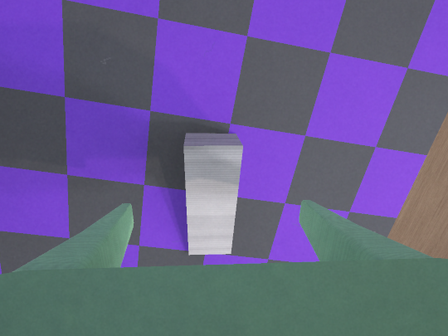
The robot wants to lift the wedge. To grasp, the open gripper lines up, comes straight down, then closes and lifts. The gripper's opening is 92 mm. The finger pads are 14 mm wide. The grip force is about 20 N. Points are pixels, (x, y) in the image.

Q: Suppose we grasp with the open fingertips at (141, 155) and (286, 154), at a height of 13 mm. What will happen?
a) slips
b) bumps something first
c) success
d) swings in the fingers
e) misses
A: c
